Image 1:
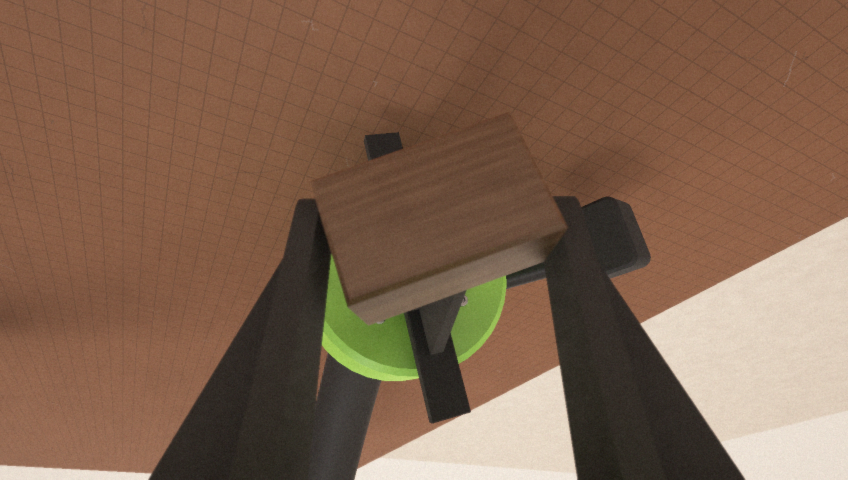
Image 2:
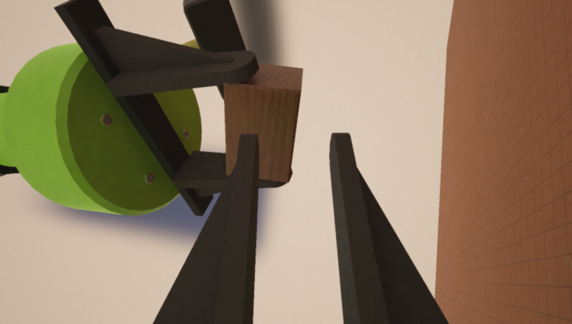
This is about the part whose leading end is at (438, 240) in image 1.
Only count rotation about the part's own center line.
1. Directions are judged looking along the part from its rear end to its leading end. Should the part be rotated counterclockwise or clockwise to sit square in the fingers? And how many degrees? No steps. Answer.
clockwise, 19 degrees
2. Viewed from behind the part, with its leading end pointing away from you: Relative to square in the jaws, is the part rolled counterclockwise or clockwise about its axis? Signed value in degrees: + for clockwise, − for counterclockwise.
-19
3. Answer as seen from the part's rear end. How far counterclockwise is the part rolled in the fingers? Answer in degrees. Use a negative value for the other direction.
+19
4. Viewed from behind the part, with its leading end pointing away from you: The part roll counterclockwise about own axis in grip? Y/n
yes
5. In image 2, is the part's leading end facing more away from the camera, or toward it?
toward
